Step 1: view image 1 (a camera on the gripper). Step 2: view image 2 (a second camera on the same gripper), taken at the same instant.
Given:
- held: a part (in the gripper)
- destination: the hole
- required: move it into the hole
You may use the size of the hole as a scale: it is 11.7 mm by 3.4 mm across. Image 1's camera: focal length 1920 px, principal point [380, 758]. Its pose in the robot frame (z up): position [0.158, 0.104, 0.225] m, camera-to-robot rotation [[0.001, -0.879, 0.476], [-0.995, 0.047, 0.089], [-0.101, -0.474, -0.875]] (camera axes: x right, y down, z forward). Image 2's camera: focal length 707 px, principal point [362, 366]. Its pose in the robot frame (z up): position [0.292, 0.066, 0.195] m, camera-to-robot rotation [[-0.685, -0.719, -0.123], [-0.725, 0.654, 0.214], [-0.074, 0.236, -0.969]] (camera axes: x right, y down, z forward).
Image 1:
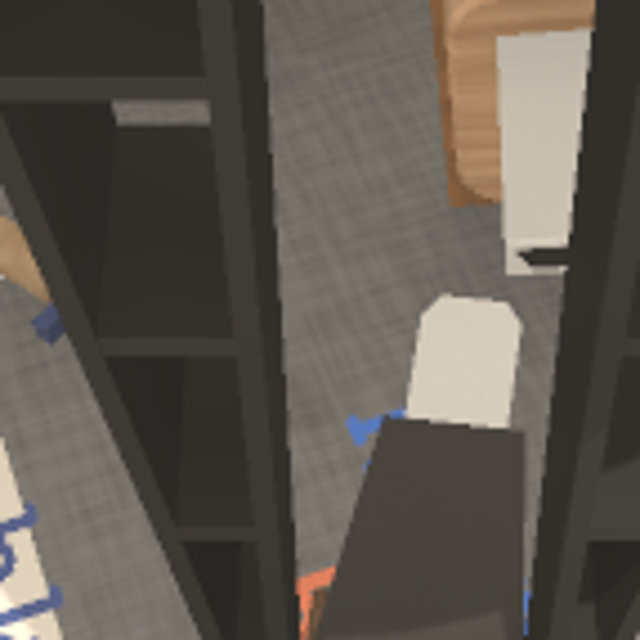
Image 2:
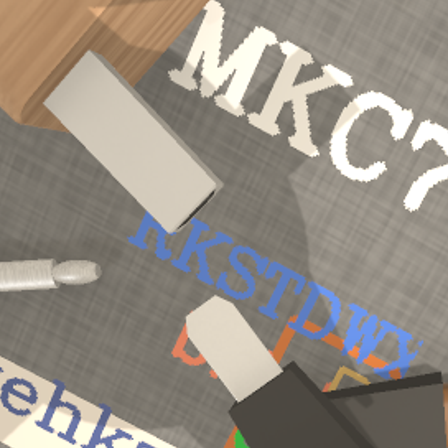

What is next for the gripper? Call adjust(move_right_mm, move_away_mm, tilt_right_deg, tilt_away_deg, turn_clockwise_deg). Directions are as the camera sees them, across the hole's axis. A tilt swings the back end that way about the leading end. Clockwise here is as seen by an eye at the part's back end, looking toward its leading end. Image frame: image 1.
adjust(10.7, 9.7, 8, -1, -6)

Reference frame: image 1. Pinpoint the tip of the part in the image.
[474, 304]

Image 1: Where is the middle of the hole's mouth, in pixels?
[564, 256]

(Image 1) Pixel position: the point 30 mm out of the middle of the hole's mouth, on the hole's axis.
[576, 459]

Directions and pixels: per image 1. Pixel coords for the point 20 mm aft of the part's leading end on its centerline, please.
[452, 449]

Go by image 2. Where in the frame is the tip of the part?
[201, 305]

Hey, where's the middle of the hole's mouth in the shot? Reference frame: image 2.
[197, 209]

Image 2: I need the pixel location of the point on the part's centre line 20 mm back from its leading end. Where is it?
[261, 386]

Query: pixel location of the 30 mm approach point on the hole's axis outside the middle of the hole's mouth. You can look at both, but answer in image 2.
[299, 316]

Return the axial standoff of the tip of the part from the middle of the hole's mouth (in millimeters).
15.2

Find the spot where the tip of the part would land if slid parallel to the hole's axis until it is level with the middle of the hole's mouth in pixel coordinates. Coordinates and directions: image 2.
[145, 248]

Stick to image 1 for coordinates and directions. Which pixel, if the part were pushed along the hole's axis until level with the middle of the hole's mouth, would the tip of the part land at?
[471, 203]

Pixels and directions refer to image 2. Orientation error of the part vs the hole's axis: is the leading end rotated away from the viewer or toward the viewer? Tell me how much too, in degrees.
3° toward

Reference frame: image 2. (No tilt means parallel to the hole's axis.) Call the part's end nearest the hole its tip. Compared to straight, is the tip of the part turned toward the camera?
Yes

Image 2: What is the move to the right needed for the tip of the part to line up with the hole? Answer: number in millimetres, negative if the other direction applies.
12.9

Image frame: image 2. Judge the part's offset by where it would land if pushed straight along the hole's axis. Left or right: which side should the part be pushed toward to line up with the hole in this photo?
right
